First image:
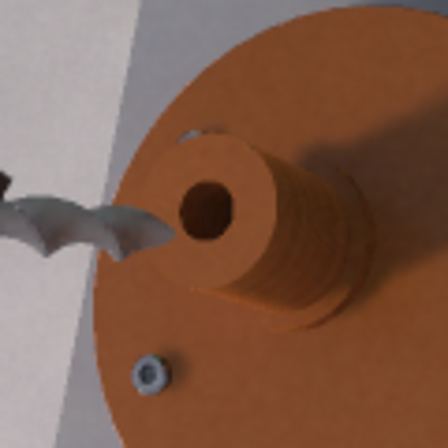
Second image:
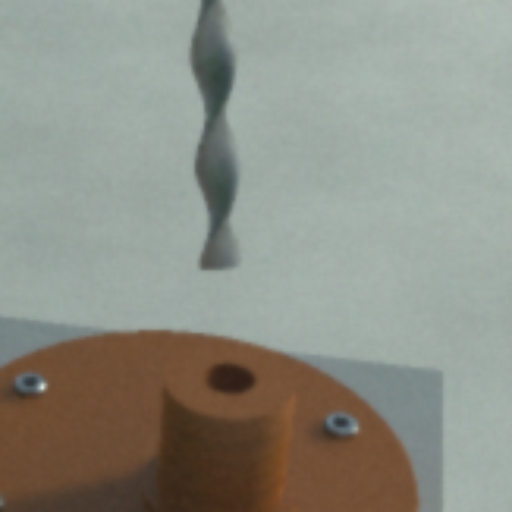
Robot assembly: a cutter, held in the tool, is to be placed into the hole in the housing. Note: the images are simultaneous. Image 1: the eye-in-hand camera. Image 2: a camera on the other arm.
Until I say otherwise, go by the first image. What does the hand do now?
Swing the cutter's tail end 6 degrees toward the top of the picture and 8 degrees to the far side, pivoting on its leading end. Move the cutter 0.0045 m toward the top of the picture and 0.0035 m to the far side. Then slide it straight in.
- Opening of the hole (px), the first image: (206, 211)
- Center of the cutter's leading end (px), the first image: (149, 236)
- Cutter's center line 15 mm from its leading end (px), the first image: (74, 229)
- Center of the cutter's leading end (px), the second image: (220, 265)
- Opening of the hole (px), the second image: (229, 378)
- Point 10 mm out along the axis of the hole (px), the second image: (235, 314)
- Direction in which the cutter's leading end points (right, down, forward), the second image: [0.09, 0.89, 0.45]
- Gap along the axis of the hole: 0.0138 m
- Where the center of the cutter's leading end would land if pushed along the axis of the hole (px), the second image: (213, 354)
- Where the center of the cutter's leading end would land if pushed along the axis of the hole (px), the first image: (219, 259)
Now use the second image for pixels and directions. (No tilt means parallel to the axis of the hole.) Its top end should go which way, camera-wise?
Toward the camera.
